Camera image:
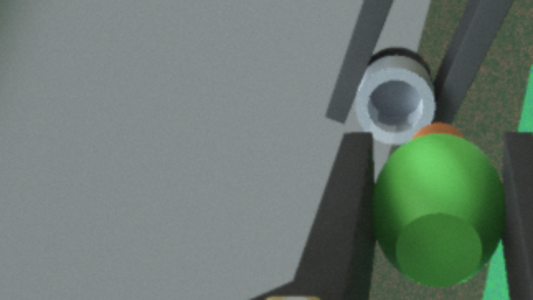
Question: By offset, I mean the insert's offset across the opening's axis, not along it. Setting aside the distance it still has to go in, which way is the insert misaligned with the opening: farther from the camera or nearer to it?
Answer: Nearer
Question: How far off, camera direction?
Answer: 1.3 mm too close to the camera.
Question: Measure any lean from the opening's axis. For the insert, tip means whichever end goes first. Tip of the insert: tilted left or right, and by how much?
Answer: Right by 2°
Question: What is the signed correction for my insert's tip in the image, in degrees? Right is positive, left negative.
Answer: -2°
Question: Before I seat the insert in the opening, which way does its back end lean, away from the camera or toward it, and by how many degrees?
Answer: Away from the camera, by 6 degrees.
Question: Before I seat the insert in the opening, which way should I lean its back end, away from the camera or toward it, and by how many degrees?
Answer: Toward the camera, by 6 degrees.
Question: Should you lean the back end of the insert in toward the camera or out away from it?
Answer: toward
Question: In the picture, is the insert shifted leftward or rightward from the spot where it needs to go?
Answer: It's shifted rightward.
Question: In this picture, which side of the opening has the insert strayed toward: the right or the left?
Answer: It has strayed toward the right.
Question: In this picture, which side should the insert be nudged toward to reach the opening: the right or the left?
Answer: It should be nudged toward the left.
